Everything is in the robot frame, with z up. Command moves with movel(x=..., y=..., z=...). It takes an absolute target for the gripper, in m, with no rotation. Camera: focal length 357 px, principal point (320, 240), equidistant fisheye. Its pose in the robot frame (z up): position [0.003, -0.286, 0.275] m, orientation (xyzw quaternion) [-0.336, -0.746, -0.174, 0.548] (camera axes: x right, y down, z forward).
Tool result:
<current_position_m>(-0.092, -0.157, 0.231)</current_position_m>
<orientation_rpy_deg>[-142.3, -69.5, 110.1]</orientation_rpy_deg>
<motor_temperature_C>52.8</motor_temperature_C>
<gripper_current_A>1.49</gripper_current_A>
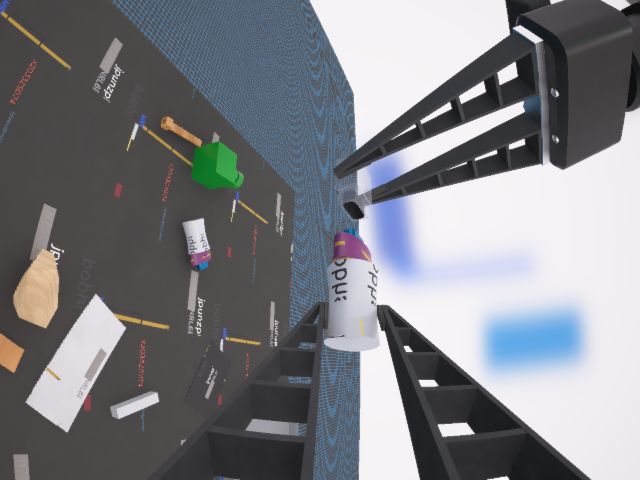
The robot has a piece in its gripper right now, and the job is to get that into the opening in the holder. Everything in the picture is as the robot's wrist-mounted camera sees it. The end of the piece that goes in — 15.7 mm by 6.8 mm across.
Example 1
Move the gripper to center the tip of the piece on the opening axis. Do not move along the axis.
movel(x=-0.092, y=-0.157, z=0.231)
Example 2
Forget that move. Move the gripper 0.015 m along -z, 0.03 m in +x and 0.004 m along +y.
movel(x=-0.062, y=-0.153, z=0.216)
